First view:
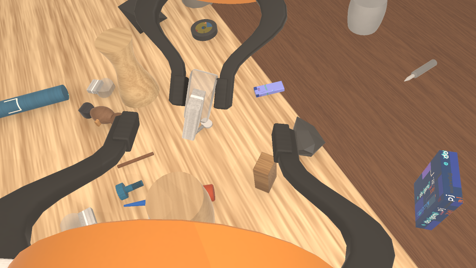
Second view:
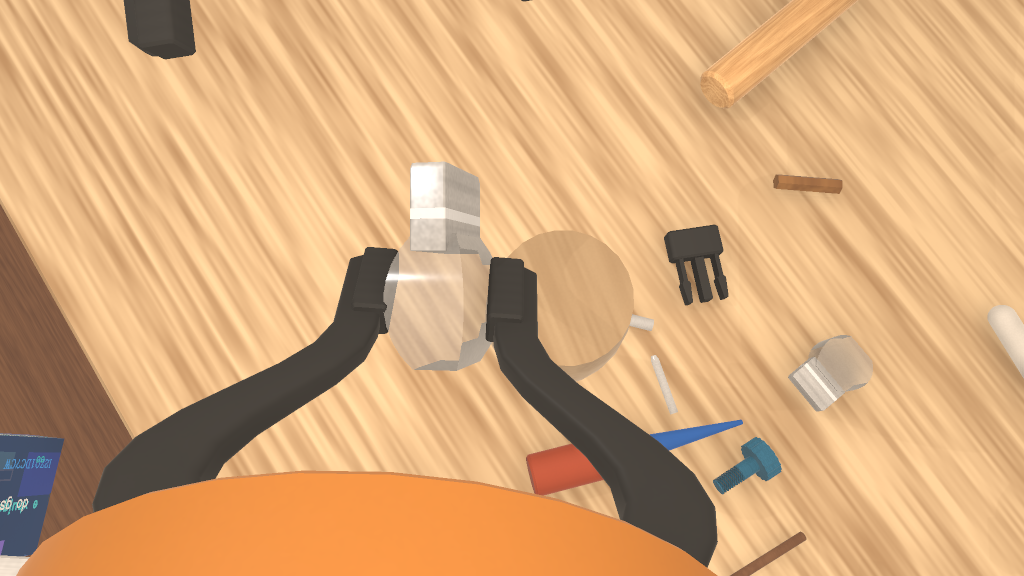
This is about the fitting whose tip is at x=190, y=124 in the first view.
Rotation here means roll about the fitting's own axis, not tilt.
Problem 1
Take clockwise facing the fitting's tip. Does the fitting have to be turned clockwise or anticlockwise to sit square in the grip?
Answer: anticlockwise
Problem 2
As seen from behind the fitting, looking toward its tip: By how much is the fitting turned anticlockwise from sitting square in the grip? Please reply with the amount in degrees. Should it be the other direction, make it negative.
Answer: +16.4
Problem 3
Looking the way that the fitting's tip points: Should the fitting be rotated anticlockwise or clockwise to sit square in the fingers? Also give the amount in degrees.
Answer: 16.4° clockwise
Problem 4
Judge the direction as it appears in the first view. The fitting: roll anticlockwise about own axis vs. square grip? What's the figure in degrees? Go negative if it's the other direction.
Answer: -16.4
